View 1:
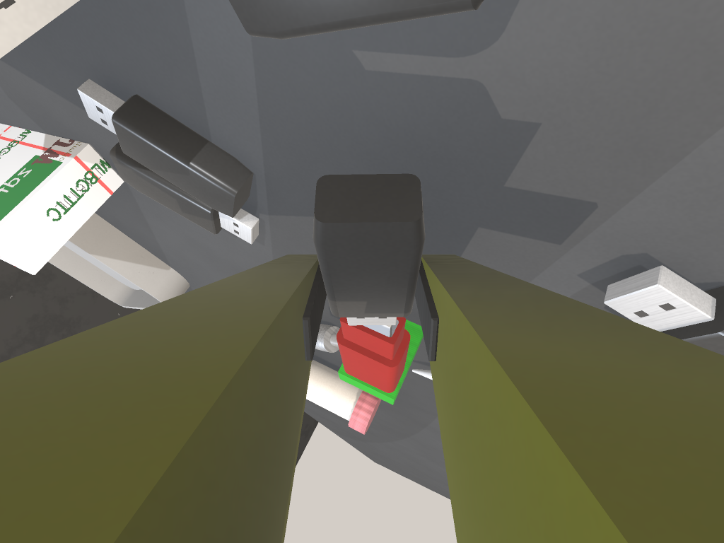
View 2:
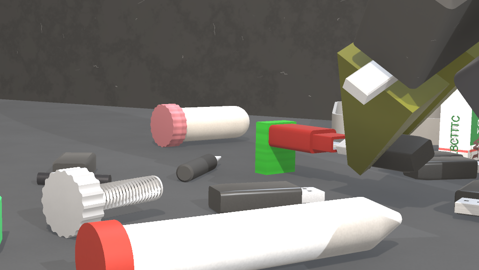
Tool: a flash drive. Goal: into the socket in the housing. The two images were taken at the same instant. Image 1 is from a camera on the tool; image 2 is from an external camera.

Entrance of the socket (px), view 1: [372, 319]
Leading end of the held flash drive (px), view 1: [371, 317]
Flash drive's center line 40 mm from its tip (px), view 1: [369, 226]
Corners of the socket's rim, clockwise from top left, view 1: [355, 301], [399, 320], [391, 338], [346, 317]
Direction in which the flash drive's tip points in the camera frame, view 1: [0.03, 0.48, 0.88]
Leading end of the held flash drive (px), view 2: [344, 144]
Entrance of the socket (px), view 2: [341, 143]
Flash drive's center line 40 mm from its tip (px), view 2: [408, 153]
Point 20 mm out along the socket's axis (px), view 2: [372, 148]
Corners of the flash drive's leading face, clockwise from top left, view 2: [335, 146], [350, 134], [352, 142], [337, 153]
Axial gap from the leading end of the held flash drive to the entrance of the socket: 1.3 mm
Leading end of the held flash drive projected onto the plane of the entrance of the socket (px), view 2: [342, 143]
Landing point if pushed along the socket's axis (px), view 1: [372, 319]

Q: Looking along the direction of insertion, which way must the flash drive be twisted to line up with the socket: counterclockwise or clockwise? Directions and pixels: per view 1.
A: clockwise

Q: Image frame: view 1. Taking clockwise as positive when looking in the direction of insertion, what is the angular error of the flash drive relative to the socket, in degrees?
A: -26°
